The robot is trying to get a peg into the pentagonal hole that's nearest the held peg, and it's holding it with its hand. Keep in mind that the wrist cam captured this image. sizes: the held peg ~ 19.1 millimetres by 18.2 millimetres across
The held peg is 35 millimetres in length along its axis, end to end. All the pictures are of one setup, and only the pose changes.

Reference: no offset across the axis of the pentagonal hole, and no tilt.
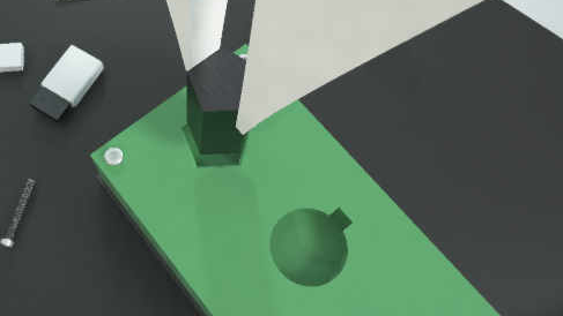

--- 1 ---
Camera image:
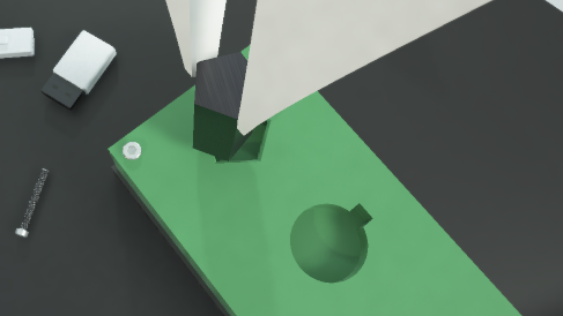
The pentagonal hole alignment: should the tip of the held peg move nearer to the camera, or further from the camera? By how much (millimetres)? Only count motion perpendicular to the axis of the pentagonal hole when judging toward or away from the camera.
Further, 2.9 mm
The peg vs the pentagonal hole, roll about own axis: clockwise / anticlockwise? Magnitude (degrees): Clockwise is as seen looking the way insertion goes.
Clockwise, 24 degrees
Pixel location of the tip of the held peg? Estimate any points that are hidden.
(219, 131)
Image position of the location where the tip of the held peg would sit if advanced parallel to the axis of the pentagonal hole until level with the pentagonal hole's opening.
(218, 136)
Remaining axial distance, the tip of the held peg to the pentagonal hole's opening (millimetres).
5.3 mm
